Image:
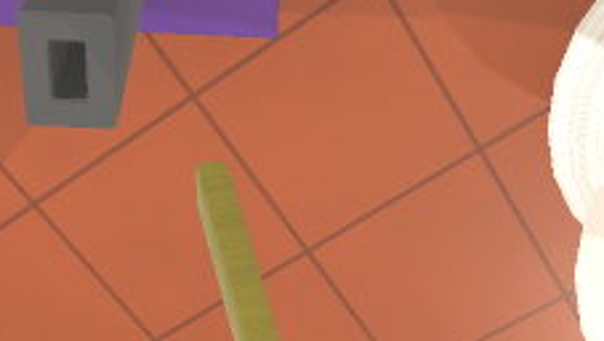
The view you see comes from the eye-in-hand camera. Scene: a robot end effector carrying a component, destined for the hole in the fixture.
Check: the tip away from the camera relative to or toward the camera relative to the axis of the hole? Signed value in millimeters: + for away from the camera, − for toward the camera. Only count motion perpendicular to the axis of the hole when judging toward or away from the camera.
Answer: 11.3

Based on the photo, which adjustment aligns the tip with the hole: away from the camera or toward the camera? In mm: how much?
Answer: toward, 11.3 mm

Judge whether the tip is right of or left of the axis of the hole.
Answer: right

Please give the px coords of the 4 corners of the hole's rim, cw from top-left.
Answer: [48, 41], [84, 43], [87, 100], [52, 98]

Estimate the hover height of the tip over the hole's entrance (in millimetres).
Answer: 1.6 mm

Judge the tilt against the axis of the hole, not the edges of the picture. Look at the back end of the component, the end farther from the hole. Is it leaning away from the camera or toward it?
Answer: Away

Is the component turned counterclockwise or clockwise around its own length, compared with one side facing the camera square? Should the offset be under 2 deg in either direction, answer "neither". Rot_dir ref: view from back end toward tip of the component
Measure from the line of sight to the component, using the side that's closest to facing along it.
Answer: clockwise

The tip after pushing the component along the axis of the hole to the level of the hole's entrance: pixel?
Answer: [211, 176]

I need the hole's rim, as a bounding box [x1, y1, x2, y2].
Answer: [48, 41, 87, 100]

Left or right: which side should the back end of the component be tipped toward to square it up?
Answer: Left

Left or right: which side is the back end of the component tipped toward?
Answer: Right

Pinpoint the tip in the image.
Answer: [211, 181]
